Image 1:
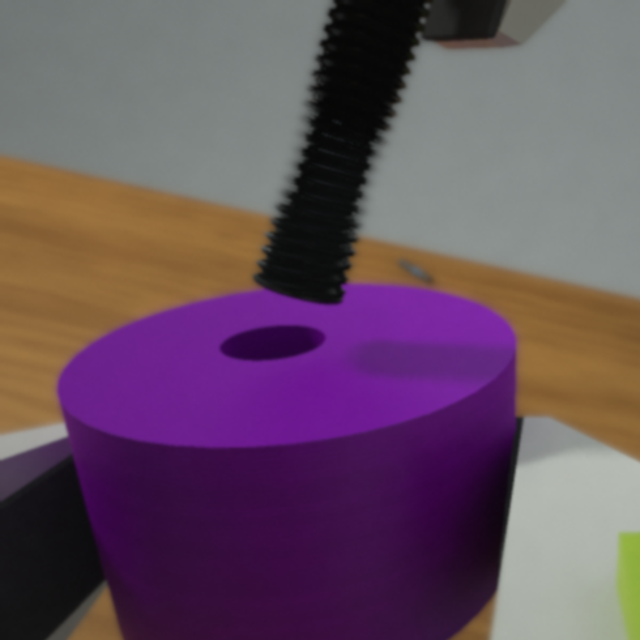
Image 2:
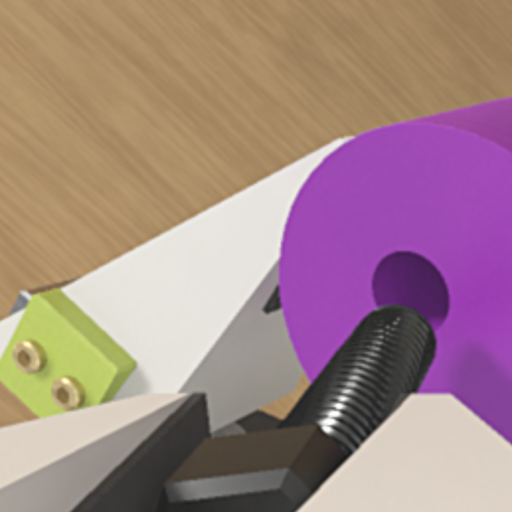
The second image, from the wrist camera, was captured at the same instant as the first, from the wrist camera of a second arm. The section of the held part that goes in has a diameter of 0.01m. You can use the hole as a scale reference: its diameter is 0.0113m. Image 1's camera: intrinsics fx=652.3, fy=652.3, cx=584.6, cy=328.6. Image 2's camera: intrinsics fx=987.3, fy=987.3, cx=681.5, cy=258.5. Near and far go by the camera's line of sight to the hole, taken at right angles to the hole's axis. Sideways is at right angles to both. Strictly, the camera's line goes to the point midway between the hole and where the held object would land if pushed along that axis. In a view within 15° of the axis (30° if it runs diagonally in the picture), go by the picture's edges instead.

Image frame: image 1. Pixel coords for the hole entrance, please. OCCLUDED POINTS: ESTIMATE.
[274, 341]
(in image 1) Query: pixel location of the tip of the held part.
[298, 291]
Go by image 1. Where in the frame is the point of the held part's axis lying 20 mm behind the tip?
[349, 116]
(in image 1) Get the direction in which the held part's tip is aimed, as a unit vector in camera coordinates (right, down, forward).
[-0.32, 0.94, 0.11]
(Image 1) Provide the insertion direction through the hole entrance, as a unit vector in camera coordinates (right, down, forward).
[-0.05, 0.94, 0.35]
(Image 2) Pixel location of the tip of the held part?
[396, 341]
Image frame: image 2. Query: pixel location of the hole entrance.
[410, 294]
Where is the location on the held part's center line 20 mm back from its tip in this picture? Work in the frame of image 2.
[350, 413]
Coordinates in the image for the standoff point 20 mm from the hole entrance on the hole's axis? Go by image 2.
[304, 349]
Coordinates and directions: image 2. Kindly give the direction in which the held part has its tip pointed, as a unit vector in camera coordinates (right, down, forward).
[-0.05, -0.28, 0.96]
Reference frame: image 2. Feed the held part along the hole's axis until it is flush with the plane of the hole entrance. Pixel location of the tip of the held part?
[427, 323]
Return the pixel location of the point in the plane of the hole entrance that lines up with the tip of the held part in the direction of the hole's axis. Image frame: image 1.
[304, 347]
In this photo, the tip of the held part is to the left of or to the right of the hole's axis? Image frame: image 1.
right
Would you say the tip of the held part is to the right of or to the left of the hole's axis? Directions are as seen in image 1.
right
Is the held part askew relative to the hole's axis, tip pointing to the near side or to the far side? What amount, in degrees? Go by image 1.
5.2° to the near side
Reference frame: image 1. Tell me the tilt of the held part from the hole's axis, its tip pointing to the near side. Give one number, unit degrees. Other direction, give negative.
5.2
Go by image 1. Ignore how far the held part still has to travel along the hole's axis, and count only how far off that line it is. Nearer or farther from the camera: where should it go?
farther
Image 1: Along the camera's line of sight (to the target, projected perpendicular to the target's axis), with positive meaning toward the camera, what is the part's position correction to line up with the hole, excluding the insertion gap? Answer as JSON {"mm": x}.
{"mm": -3}
